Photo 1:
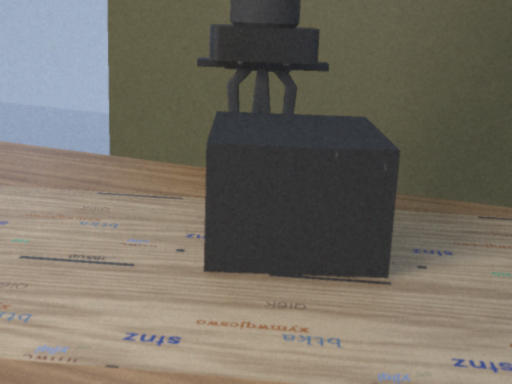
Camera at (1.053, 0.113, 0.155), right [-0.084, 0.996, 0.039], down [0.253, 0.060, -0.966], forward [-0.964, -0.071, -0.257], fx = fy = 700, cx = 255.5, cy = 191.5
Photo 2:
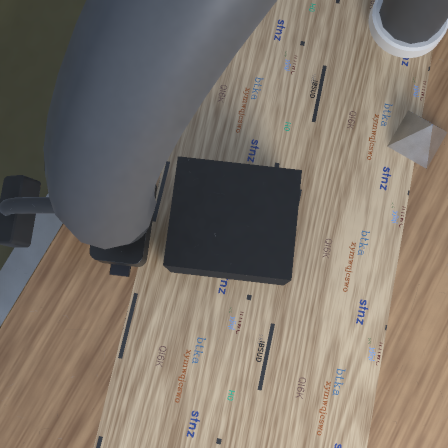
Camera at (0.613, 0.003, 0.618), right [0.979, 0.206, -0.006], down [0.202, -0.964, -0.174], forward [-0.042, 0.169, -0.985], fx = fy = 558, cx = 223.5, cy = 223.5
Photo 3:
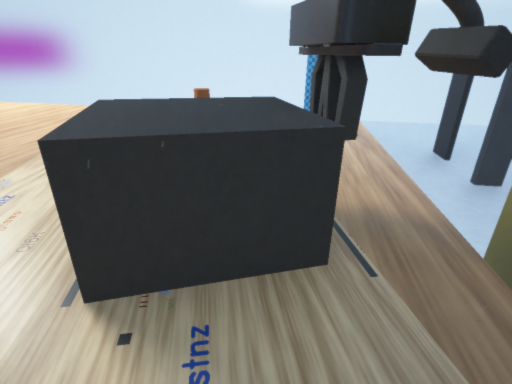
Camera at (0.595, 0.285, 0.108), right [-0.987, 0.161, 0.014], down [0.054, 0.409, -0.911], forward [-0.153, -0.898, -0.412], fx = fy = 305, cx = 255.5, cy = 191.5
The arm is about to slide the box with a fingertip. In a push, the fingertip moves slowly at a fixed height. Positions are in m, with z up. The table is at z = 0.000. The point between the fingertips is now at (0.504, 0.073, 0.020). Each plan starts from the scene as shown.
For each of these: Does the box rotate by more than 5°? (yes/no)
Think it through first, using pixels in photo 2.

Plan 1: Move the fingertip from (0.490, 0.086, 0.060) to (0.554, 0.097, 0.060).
Center of mass: (233, 223)
Path: (126, 216) to (189, 218)
The line of the push goes through the center of mass.
That leaves almost no lever to turn it.
Answer: no

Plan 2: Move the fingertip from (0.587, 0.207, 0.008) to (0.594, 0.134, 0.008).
Center of mass: (233, 223)
Path: (242, 140) to (234, 202)
Looking along the push, its line passes 0.001 m right of the center of mass.
That leaves almost no lever to turn it.
Answer: no

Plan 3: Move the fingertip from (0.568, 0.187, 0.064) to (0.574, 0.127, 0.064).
Center of mass: (233, 223)
Path: (221, 136) to (215, 193)
Looking along the push, its line passes 0.021 m right of the center of mass.
Pushing on the right turns it counterclockwise.
Answer: yes

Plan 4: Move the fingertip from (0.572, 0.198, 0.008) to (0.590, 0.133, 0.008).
Center of mass: (233, 223)
Path: (227, 144) to (231, 202)
The line of the push goes through the center of mass.
That leaves almost no lever to turn it.
Answer: no

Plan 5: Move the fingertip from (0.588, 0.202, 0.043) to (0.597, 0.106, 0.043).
Center of mass: (233, 223)
Path: (242, 133) to (232, 221)
Looking along the push, its line passes 0.001 m right of the center of mass.
That leaves almost no lever to turn it.
Answer: no
